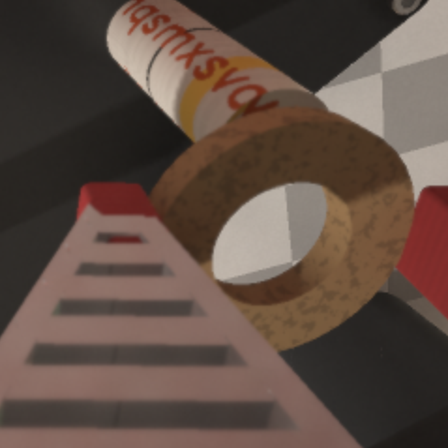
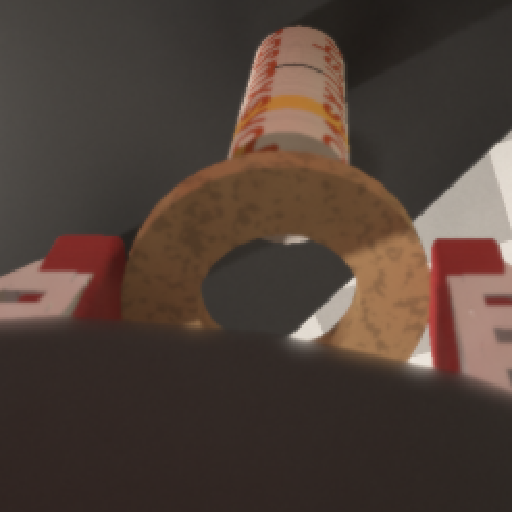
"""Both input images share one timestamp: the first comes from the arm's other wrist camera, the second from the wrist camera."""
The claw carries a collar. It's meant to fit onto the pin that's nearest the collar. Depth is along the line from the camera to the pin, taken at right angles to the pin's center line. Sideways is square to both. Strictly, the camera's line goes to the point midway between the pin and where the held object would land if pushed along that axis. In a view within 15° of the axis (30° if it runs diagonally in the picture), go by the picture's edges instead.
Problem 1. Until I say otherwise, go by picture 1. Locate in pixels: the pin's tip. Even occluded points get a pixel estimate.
(274, 140)
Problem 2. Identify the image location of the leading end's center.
(260, 226)
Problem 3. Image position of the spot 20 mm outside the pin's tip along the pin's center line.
(381, 231)
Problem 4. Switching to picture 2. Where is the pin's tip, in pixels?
(286, 189)
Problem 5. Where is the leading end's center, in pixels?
(279, 283)
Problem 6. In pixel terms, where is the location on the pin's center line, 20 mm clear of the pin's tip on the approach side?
(275, 289)
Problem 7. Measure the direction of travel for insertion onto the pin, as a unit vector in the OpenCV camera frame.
[-0.04, -0.38, 0.92]
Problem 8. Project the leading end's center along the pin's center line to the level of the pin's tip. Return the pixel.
(280, 269)
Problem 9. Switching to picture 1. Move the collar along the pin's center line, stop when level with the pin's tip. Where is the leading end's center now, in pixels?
(248, 213)
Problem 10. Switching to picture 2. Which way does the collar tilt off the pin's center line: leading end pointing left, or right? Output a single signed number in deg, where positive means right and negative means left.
-4
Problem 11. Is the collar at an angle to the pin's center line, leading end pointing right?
no
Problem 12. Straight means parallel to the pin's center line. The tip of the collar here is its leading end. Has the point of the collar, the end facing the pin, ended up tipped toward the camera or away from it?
Away from it
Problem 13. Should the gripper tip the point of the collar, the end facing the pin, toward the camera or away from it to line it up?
Toward the camera
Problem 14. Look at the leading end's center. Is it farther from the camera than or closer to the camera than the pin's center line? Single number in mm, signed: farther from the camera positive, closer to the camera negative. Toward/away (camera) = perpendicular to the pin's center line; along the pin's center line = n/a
11.8
